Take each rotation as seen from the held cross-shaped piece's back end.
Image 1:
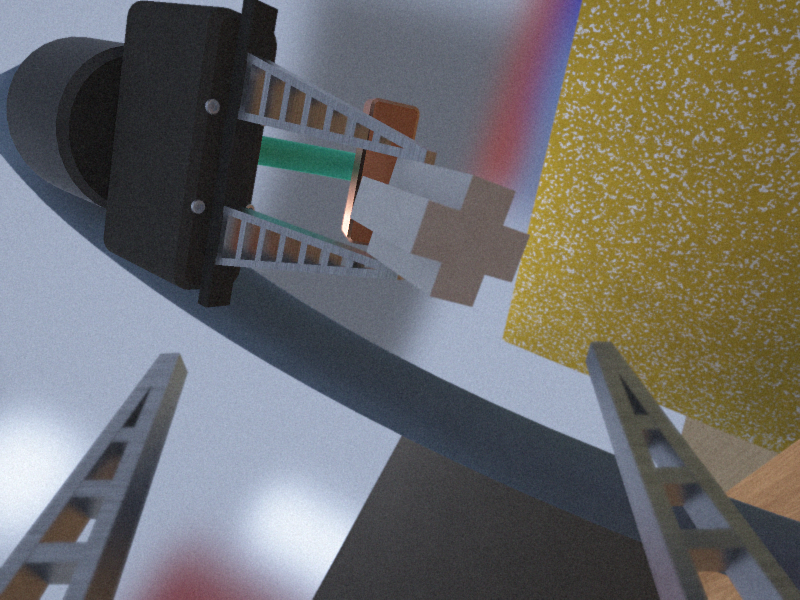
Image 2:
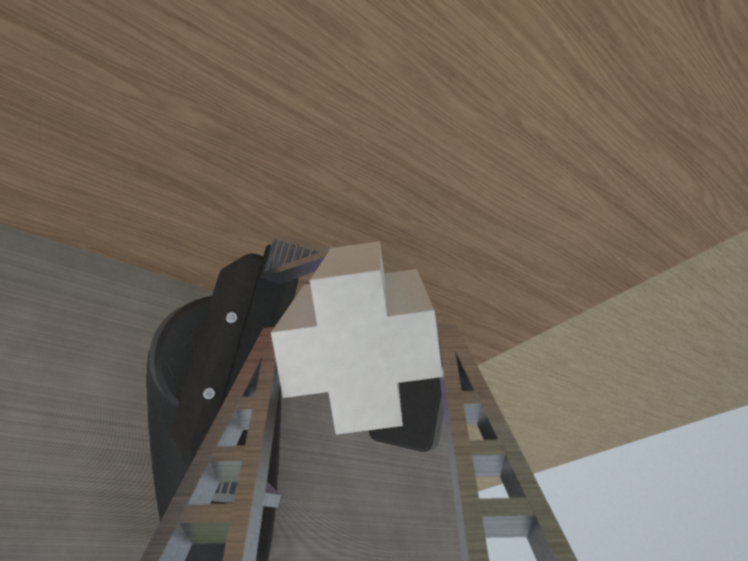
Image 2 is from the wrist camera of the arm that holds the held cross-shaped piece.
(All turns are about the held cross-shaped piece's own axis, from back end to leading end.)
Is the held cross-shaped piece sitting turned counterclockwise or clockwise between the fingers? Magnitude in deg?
counterclockwise, 6.4°
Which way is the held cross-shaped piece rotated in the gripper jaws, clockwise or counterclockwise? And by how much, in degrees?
counterclockwise, 6.4°
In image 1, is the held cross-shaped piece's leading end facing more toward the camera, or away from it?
toward
